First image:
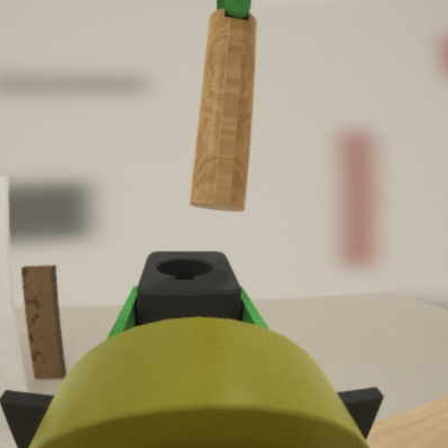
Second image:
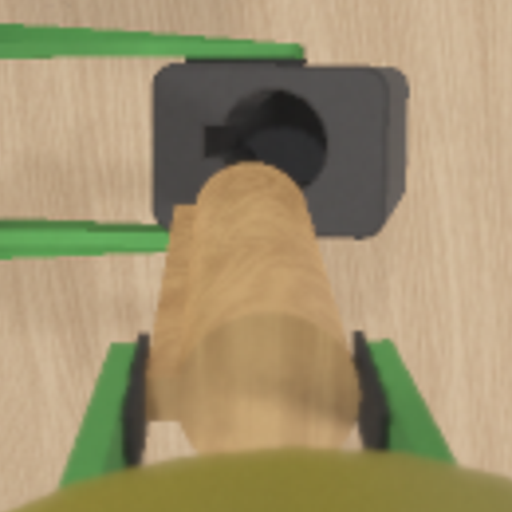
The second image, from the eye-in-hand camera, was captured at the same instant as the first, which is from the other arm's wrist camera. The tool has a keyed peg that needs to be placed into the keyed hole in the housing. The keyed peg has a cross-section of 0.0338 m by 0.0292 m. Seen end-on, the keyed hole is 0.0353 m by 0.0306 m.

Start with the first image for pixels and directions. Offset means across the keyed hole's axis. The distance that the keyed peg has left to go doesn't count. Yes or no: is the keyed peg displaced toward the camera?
No
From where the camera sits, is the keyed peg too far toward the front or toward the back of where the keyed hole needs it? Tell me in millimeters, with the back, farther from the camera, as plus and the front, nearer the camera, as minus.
+2 mm
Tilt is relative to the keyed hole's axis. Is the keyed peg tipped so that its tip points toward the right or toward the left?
Its tip points toward the left.
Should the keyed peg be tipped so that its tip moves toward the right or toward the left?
Its tip should move toward the right.
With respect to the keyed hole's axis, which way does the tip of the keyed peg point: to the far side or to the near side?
near side
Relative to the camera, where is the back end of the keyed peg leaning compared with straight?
Away from the camera
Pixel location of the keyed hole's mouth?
(184, 266)
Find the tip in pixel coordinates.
(217, 207)
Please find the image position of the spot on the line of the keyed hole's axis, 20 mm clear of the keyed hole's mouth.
(184, 230)
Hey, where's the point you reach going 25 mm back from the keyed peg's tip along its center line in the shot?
(221, 161)
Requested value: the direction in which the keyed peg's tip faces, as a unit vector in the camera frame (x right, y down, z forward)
[-0.10, 0.99, 0.11]
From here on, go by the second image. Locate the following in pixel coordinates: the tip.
(250, 218)
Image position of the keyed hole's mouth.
(272, 144)
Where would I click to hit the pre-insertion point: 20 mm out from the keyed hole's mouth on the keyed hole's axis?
(258, 149)
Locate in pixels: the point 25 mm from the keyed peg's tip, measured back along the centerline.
(253, 243)
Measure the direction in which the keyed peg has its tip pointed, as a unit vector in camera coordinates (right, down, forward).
[-0.02, -0.33, 0.94]
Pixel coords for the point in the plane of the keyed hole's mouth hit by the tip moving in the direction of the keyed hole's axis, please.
(273, 203)
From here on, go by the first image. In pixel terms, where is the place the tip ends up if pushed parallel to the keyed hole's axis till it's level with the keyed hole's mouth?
(215, 266)
